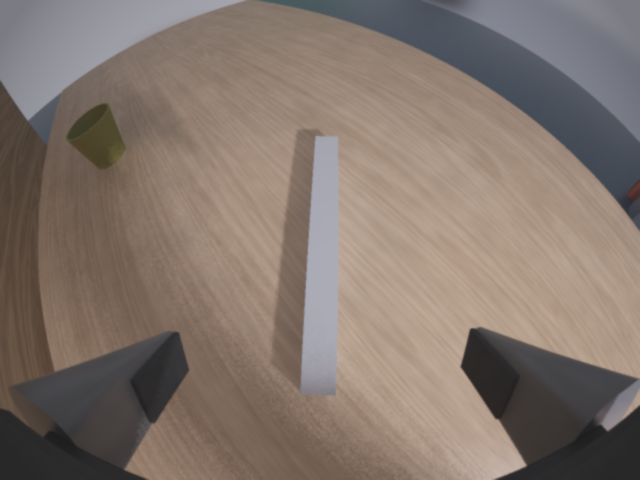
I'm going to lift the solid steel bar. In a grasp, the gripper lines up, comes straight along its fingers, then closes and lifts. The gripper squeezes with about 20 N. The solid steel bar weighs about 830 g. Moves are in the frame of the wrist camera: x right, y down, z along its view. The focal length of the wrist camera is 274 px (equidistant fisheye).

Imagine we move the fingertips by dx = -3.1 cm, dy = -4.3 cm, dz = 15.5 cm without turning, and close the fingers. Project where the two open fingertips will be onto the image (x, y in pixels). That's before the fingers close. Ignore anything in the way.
(232, 236) and (342, 234)

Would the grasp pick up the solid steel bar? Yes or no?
Yes

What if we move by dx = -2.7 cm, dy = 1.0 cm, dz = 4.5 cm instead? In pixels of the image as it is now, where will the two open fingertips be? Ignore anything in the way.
(180, 332) and (368, 338)

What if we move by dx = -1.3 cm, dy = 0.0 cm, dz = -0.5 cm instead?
(147, 351) and (437, 358)

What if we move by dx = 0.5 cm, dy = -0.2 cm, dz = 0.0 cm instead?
(195, 346) and (475, 340)

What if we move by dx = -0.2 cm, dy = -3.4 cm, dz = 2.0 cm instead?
(197, 251) and (441, 248)
